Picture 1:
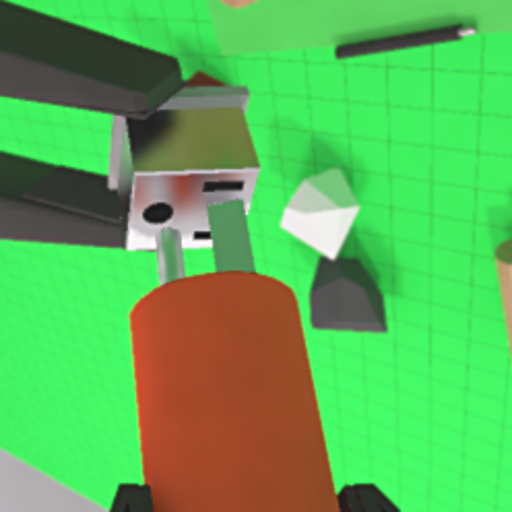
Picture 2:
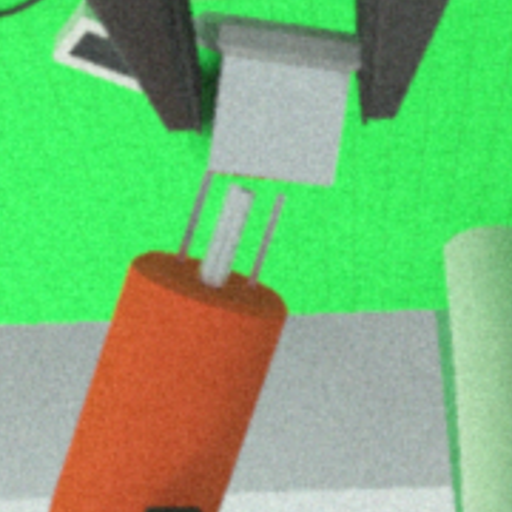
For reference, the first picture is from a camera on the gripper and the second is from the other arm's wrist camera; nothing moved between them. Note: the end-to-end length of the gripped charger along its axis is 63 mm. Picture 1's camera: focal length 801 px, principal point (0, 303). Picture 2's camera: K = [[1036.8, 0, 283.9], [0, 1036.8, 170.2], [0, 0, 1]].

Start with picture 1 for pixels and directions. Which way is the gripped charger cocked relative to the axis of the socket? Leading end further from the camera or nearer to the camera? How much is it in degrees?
10 degrees nearer
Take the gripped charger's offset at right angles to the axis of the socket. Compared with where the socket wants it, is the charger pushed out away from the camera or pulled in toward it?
Pushed out
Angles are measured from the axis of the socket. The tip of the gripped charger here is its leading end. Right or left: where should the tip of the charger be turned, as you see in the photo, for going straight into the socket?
left
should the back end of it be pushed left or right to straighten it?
right
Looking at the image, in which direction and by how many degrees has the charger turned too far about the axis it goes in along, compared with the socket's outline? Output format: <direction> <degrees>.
counterclockwise 16
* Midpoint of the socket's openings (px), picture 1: (189, 212)
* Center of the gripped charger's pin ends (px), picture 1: (199, 227)
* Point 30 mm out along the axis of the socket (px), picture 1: (217, 342)
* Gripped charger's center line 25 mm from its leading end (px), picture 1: (216, 350)
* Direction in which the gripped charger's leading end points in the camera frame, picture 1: [0.00, -0.88, 0.48]
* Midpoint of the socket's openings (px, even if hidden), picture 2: (255, 167)
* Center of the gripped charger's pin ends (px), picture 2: (245, 183)
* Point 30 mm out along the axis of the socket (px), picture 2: (229, 342)
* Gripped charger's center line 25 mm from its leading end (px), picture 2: (197, 324)
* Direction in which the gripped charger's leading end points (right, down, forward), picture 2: [0.32, -0.94, -0.08]
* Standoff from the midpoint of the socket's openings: 3.0 mm
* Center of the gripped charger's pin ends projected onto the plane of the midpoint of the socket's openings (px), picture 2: (248, 165)
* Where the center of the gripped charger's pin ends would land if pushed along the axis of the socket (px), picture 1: (196, 215)
